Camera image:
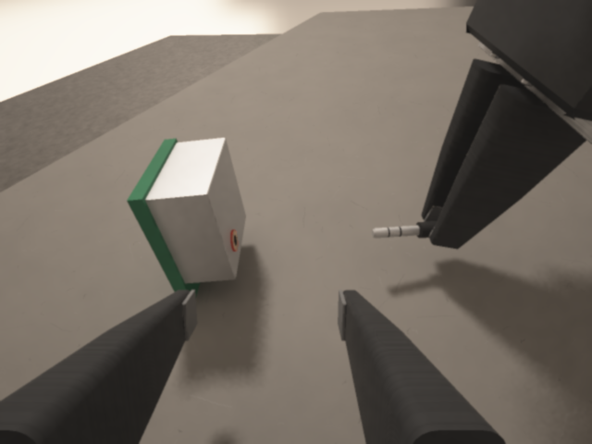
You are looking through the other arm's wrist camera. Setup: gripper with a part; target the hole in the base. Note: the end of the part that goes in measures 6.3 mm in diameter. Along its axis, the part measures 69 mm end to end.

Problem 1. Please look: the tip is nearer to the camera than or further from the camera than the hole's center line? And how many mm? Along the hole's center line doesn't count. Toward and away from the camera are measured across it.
Can't tell exactly from this view: somewhere between 4.0 mm nearer and 8.0 mm further. I'd look again from closer, or from another side.

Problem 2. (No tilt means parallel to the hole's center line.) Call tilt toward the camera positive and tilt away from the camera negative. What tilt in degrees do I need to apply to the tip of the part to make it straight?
-9°

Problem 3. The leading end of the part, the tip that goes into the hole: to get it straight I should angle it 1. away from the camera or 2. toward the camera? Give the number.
1
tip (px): [372, 233]
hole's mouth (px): [235, 240]
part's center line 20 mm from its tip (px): [403, 231]
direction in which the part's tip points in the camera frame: [-0.99, 0.06, -0.09]
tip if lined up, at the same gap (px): [372, 228]
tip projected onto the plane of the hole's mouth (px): [236, 245]
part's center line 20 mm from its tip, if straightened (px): [405, 230]
